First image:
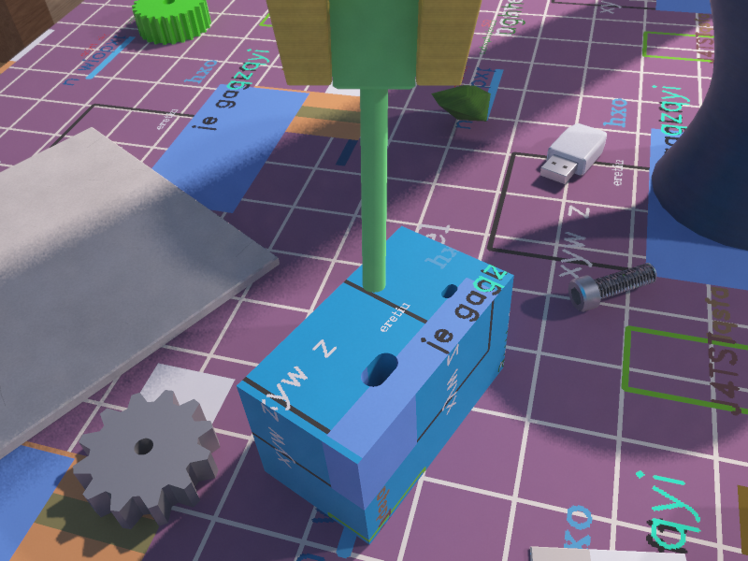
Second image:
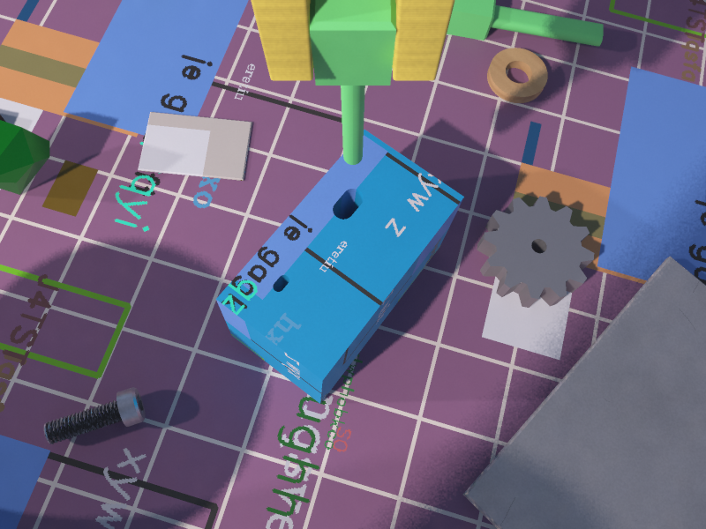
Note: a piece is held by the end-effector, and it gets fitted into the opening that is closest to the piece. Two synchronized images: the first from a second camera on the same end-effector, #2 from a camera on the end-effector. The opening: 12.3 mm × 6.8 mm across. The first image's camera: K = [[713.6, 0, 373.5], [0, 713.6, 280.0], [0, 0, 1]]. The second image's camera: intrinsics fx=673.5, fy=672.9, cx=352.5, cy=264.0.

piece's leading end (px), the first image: [373, 277]
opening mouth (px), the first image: [379, 369]
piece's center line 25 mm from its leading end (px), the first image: [373, 184]
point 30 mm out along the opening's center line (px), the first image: [372, 293]
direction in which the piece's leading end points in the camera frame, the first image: [0.00, 0.79, 0.62]
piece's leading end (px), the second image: [352, 146]
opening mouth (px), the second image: [348, 203]
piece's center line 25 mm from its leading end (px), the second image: [352, 106]
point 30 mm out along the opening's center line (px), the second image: [353, 158]
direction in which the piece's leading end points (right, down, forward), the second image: [0.00, 0.22, 0.98]
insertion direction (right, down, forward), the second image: [-0.06, 0.35, 0.94]
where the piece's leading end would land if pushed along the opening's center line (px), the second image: [346, 202]
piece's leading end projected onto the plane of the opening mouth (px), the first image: [382, 370]

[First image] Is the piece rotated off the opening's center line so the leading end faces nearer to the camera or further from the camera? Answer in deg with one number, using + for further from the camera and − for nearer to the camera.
-7

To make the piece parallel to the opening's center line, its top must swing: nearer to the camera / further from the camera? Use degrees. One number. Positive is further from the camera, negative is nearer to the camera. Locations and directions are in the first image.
-7

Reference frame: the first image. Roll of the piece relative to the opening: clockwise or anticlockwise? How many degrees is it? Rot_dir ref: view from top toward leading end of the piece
37° anticlockwise

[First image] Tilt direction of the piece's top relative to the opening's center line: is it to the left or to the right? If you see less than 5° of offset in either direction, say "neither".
neither

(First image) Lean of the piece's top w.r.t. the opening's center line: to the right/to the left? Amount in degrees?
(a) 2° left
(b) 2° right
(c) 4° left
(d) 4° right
d

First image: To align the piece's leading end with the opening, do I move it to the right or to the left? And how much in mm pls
0.6 mm left

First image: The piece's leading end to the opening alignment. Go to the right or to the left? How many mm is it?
0.6 mm left
